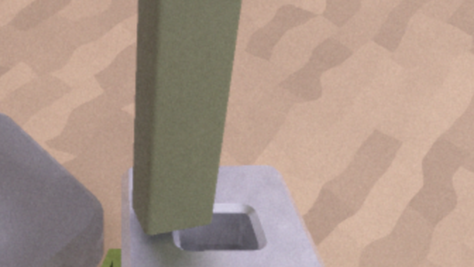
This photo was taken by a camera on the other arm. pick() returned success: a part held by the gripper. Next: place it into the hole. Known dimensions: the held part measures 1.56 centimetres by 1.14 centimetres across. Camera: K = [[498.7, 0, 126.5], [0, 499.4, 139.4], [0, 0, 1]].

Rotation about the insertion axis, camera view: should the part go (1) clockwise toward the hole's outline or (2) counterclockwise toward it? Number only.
1

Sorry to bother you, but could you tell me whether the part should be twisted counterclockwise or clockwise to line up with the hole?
Clockwise

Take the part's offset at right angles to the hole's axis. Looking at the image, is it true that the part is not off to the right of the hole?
Yes

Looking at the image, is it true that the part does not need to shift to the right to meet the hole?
No

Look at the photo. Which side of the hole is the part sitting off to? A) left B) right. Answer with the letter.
A

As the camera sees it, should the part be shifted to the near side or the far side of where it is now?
the near side
